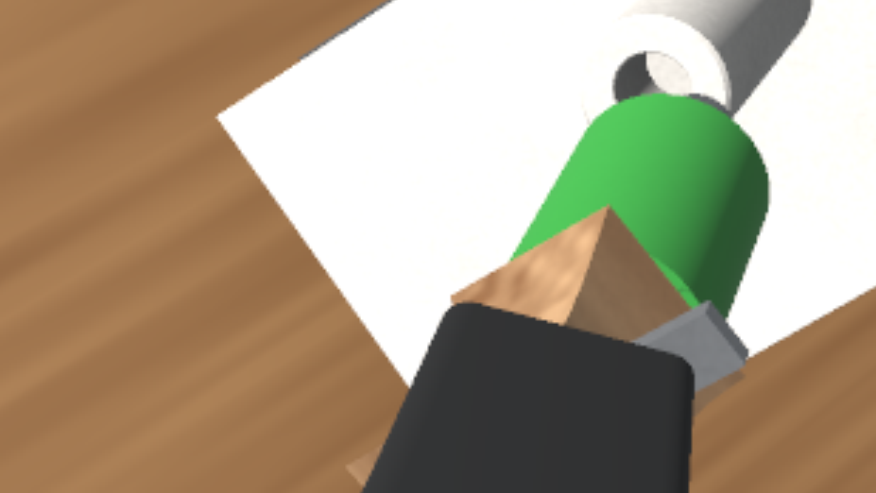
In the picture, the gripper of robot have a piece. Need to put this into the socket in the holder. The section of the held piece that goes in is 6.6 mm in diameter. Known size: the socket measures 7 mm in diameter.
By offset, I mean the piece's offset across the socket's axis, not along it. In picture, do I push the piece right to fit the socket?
No
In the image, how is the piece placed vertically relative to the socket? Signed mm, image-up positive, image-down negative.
-2.6 mm
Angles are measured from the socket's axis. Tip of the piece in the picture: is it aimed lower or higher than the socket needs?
higher
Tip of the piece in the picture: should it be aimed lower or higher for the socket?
lower
